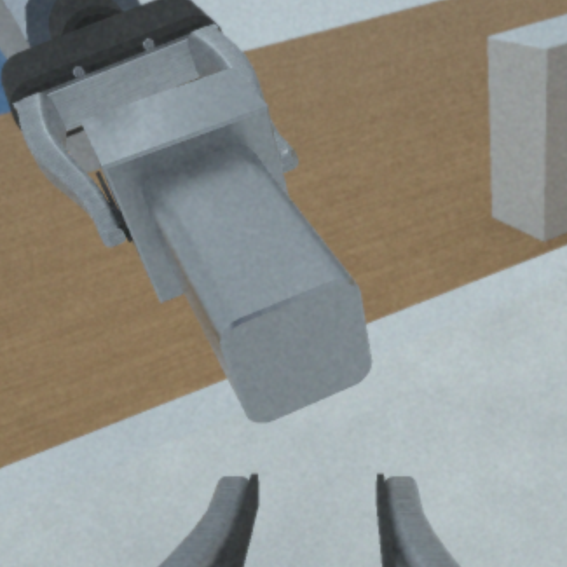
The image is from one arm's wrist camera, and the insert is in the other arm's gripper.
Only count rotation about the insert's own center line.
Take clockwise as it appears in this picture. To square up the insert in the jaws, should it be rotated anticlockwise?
yes
